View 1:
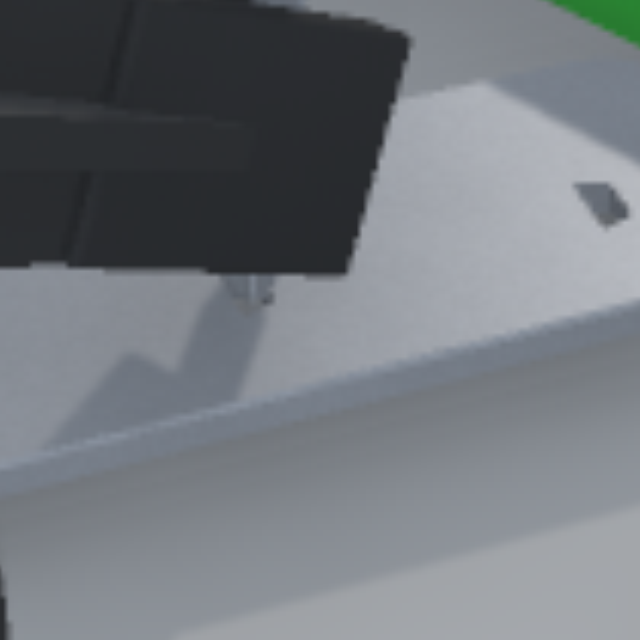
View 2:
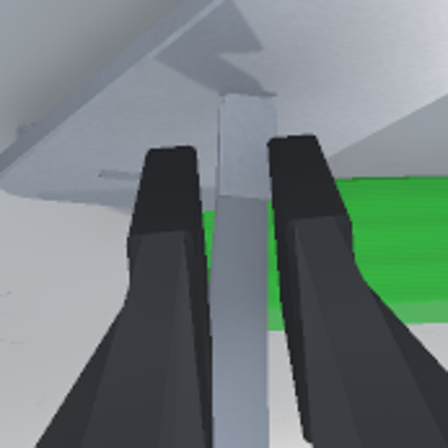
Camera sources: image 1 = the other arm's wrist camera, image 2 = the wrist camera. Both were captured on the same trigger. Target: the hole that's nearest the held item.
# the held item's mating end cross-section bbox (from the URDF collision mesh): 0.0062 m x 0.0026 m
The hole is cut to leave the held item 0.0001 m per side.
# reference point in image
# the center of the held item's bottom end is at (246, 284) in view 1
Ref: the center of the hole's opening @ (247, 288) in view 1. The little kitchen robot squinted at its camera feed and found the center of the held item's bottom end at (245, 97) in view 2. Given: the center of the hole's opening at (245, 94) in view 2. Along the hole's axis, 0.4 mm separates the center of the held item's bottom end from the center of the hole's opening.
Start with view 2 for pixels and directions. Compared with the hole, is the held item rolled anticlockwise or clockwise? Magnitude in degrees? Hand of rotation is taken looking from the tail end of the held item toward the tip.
5 degrees anticlockwise

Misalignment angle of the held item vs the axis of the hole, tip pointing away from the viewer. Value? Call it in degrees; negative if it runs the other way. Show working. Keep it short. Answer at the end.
If it were straight, the held item would be seen about 69° from end-on
It's seen about 78° from end-on
Its tail end leans 78 - 69 = 9° away from the viewer, so its tip points toward the viewer
Answer: -9

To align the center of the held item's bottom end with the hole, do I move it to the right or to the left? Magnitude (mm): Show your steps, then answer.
Tip at (245, 97), hole at (245, 94)
Gap along the axis ≈ 0.4 mm
Pushed straight in, it lands at (245, 94)
Its miss has a component of 0.2 px to the right
Scale that way ≈ 9.97 px/mm
Offset = 0.2 / 9.97 = 0.0 mm
Answer: 0.0 mm

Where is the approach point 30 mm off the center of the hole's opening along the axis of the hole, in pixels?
(267, 401)

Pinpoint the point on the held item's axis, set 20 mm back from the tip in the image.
(238, 300)

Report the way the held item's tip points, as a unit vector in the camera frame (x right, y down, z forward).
[0.03, -0.98, 0.22]

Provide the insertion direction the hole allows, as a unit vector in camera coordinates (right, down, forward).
[-0.08, -0.93, 0.36]

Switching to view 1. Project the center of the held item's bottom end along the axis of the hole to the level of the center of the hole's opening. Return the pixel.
(247, 288)
